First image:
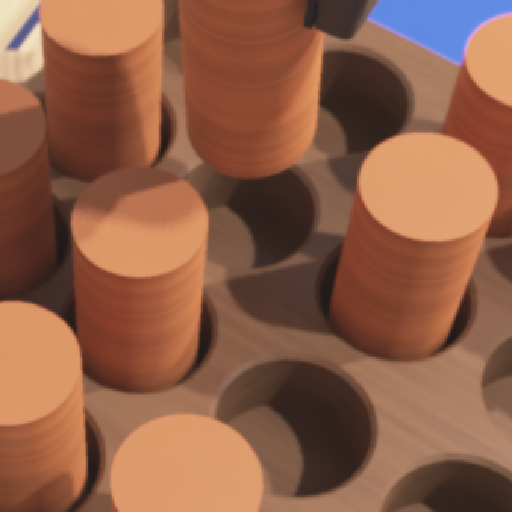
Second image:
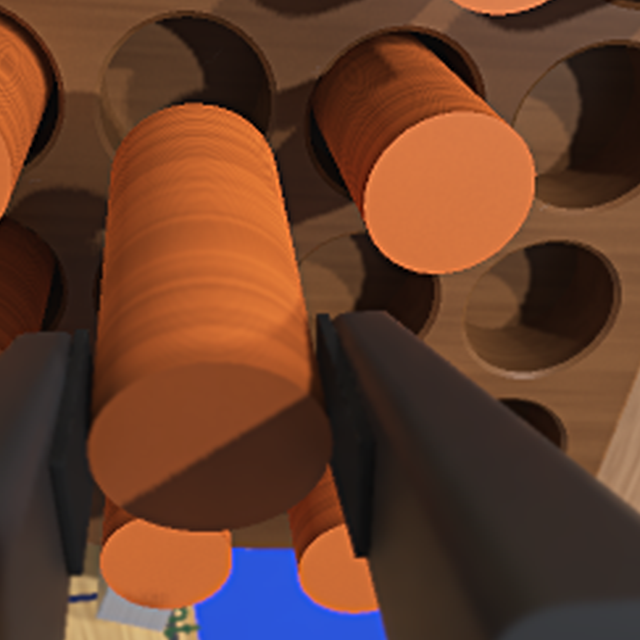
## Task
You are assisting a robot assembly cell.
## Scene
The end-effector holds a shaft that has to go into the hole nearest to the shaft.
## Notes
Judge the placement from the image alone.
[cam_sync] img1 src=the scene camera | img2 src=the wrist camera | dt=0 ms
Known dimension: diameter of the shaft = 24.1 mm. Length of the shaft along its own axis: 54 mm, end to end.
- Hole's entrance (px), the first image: [243, 206]
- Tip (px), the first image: [250, 123]
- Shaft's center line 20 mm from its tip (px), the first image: [251, 59]
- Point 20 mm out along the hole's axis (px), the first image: [250, 144]
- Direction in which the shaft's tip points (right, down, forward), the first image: [0.14, 0.39, 0.91]
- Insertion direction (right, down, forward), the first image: [0.06, 0.50, 0.86]
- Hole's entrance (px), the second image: [186, 108]
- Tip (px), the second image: [193, 183]
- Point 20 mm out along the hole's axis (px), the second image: [188, 147]
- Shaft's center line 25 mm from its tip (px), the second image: [200, 283]
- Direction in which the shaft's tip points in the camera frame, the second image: [-0.04, -0.65, 0.76]
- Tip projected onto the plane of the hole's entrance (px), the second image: [189, 121]
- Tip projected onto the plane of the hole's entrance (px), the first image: [240, 215]
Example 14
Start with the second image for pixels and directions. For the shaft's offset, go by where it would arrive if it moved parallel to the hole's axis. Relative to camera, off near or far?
Far
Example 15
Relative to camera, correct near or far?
Near
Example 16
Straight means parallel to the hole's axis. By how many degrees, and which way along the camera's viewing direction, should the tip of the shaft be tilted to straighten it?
8° away from the camera
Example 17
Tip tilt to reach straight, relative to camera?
8° away from the camera.
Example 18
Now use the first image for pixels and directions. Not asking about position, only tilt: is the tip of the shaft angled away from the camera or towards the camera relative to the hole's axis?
Away
